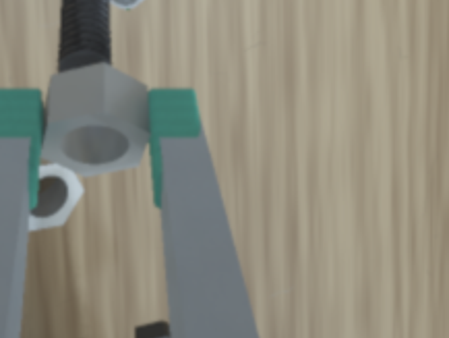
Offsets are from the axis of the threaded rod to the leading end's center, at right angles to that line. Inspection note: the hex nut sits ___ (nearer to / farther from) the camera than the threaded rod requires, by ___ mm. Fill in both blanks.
Nearer to, 2 mm

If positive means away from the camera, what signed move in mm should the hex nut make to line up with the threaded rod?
+2 mm

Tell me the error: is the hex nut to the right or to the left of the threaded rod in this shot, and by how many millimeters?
To the right, 2 millimeters

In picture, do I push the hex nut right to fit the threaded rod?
No
